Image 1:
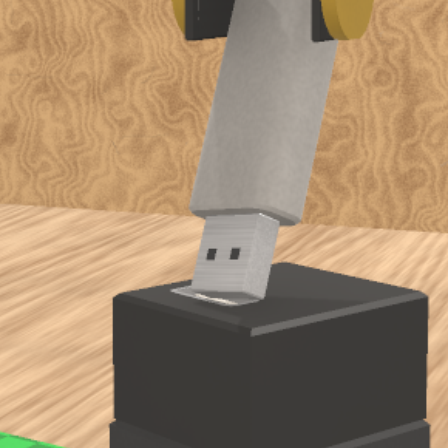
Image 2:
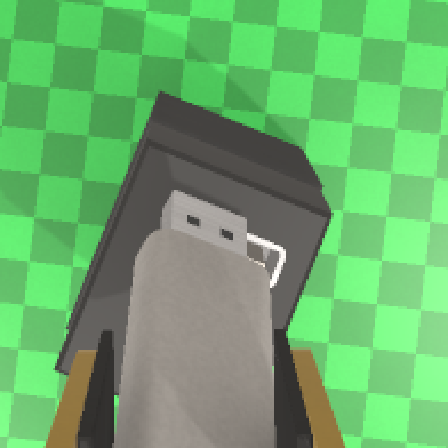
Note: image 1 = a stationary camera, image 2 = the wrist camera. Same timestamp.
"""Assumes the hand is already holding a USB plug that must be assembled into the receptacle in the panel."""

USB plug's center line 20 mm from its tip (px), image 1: (253, 167)
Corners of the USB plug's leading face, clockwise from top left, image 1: (189, 290), (242, 291), (264, 300), (211, 298)
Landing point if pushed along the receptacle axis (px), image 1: (226, 307)
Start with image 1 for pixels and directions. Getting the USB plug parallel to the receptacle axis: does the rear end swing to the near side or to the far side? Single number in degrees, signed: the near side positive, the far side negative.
23
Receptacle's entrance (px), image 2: (236, 252)
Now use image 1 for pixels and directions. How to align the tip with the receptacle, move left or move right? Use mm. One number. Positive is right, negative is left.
-1.8
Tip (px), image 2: (204, 214)
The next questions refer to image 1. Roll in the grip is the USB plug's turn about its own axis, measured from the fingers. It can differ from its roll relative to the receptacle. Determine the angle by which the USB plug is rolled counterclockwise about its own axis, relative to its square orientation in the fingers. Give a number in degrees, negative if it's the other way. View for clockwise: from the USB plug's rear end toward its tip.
-25
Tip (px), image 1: (226, 295)
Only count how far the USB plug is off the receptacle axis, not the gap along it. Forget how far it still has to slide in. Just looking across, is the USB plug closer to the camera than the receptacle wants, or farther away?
closer
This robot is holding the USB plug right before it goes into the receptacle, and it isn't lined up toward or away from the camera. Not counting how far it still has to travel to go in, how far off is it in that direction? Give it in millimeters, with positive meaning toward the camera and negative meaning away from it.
+7.6 mm
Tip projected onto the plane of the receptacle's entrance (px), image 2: (204, 211)
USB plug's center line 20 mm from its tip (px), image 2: (201, 308)
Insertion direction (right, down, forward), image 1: [0.02, 0.99, 0.15]
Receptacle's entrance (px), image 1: (214, 295)
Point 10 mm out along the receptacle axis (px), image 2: (238, 270)
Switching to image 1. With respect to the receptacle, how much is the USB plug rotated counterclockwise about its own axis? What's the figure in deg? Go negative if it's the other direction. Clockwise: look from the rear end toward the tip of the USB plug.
-4
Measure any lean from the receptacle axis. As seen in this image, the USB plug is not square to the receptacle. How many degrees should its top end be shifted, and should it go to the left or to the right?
12 degrees, to the left
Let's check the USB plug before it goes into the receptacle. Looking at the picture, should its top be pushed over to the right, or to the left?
Left
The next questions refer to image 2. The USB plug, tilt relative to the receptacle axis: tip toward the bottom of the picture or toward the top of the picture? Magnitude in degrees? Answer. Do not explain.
26° up
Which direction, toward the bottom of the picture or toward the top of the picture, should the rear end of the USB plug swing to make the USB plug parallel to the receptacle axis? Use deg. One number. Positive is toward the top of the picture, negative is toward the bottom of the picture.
26
